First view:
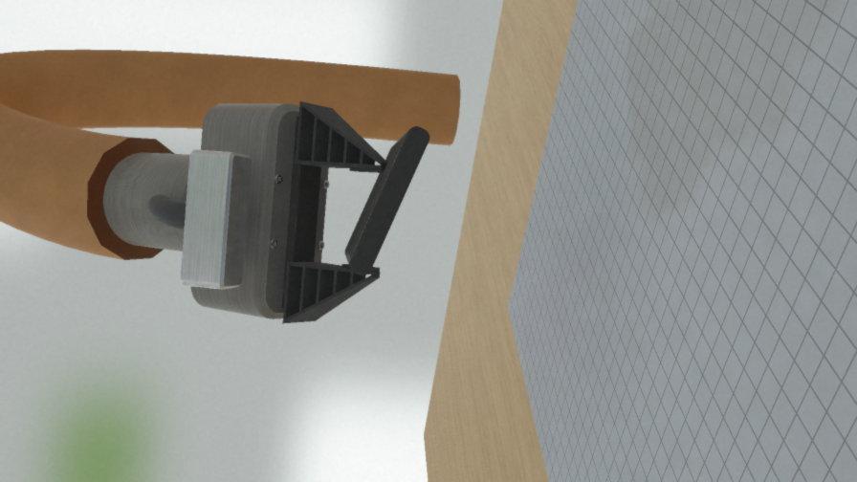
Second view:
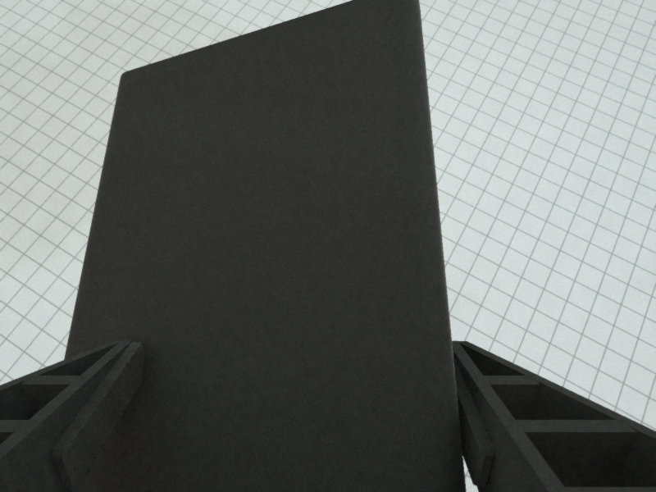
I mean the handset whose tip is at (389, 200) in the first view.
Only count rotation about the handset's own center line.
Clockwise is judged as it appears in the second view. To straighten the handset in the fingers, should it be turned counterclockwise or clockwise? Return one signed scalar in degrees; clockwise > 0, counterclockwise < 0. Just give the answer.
+20
